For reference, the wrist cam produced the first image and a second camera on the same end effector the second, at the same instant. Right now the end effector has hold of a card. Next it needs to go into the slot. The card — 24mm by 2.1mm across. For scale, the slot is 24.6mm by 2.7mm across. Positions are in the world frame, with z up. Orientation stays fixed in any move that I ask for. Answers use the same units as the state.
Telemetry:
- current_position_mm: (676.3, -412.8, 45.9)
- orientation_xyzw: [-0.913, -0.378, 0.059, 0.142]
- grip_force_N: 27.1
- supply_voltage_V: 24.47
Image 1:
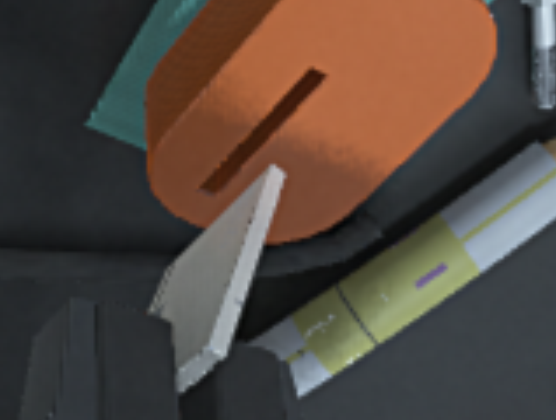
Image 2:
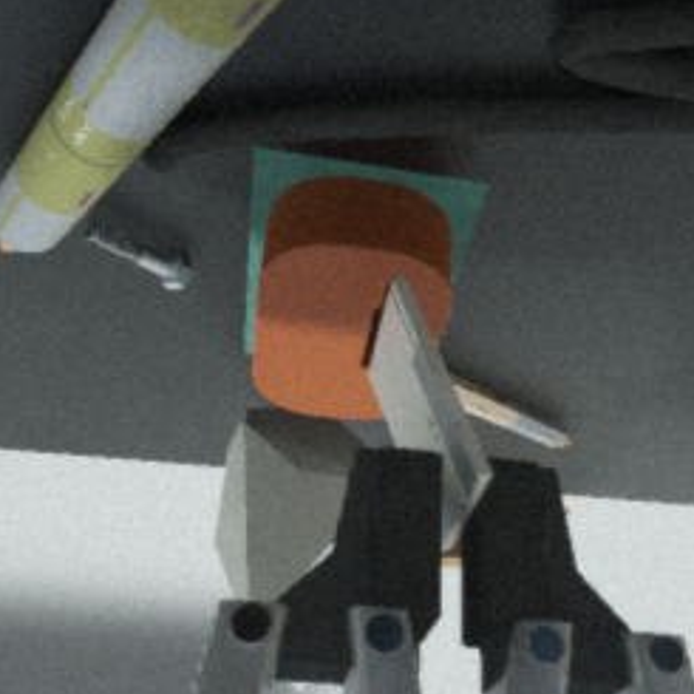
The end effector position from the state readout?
(676.3, -412.8, 45.9)
